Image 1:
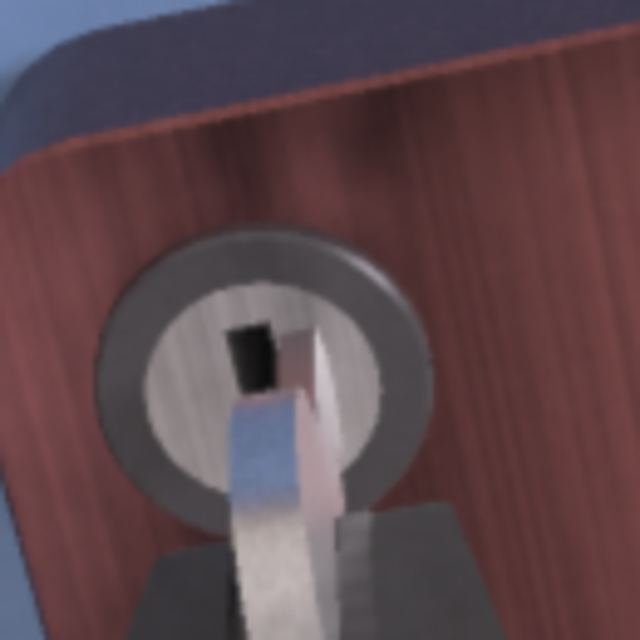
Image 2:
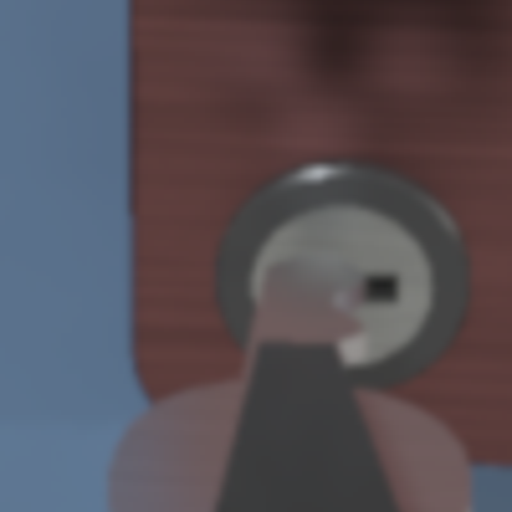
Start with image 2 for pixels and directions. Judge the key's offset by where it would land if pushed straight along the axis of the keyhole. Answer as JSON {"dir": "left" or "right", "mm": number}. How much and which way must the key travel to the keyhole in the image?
{"dir": "right", "mm": 1.8}
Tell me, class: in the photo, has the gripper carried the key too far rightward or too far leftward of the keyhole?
It has carried it too far leftward.
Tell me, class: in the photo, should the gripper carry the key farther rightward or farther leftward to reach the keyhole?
It should carry it farther rightward.
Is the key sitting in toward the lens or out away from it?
in
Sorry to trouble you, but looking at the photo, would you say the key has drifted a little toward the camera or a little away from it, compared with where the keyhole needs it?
toward
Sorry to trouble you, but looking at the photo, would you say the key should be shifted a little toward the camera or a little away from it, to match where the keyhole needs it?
away
